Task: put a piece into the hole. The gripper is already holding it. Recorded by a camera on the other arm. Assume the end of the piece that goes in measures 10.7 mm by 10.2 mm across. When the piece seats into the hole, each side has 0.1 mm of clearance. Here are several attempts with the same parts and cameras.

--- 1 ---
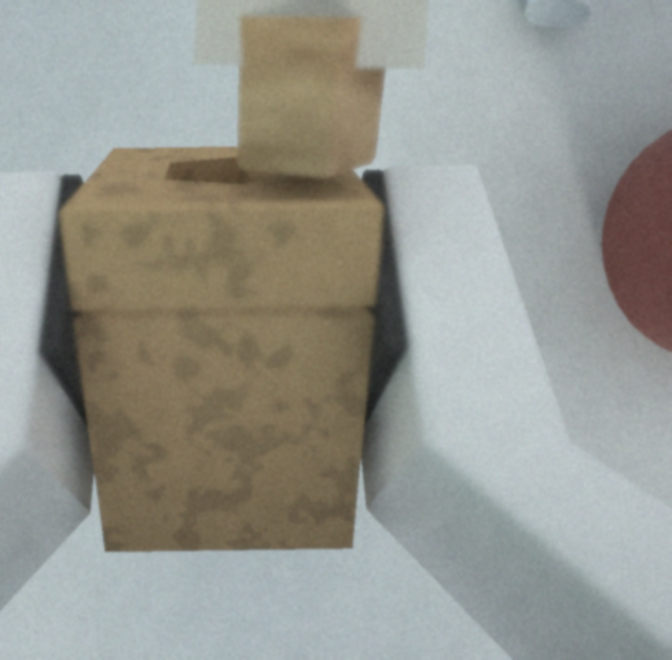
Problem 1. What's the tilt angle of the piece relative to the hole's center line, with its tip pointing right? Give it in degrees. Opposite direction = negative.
-2
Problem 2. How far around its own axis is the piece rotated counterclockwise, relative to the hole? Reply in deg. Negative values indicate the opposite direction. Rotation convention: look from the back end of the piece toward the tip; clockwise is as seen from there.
-4
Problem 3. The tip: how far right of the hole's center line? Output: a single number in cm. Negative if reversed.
0.6
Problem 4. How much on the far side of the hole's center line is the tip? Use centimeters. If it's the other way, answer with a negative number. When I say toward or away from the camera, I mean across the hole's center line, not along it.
-0.6
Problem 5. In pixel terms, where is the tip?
[299, 161]
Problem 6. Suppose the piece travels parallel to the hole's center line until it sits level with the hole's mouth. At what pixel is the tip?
[299, 185]

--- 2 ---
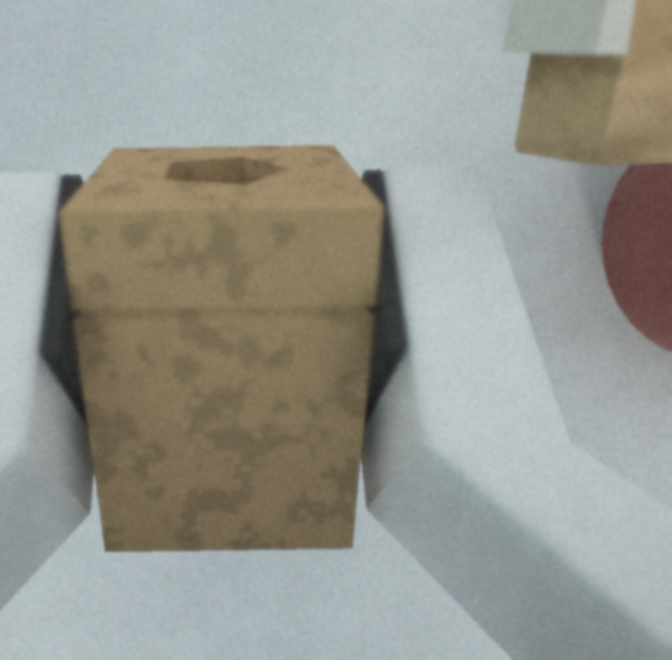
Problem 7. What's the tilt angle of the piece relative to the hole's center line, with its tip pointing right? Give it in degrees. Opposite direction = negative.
-1
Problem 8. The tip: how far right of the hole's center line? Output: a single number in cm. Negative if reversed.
2.8
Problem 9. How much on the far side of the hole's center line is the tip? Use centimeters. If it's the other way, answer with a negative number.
0.0
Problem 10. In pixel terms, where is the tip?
[591, 153]
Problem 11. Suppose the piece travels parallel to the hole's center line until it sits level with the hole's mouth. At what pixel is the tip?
[584, 184]
